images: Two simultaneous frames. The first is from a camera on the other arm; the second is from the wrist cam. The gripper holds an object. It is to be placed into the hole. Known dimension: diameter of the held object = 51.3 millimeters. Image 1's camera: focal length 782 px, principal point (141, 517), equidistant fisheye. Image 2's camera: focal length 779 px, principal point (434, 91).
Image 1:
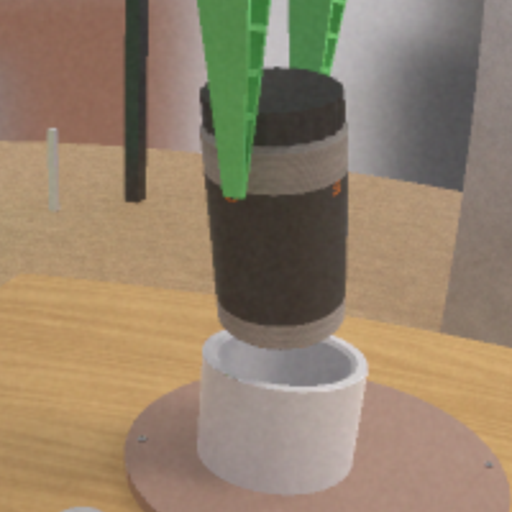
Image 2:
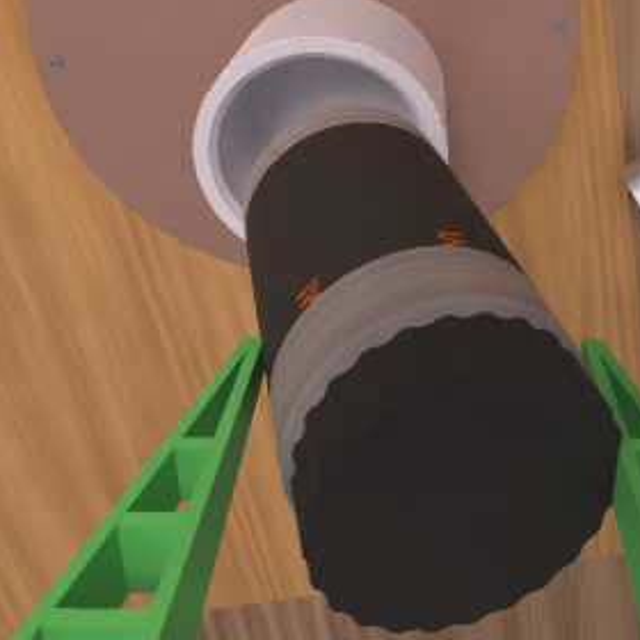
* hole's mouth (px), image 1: (285, 354)
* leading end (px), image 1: (281, 314)
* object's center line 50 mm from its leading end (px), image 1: (277, 204)
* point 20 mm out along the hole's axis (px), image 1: (289, 310)
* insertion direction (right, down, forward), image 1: [-0.01, 0.81, 0.58]
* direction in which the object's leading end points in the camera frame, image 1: [0.13, 0.64, 0.76]
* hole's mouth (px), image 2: (320, 158)
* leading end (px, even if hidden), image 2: (345, 197)
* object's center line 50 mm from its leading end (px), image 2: (393, 315)
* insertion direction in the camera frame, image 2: [-0.01, -0.35, 0.94]
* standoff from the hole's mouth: 21.0 mm
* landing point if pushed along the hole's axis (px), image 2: (352, 160)
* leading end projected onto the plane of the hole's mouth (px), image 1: (276, 361)

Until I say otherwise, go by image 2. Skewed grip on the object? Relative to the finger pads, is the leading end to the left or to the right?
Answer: left

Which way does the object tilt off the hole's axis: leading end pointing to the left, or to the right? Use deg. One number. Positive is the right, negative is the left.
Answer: -16.0

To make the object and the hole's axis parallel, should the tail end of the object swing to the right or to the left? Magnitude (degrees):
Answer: left, 16.0°

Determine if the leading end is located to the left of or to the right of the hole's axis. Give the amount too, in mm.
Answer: right, 8.8 mm

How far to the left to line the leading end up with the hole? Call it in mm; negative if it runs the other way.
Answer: 8.8
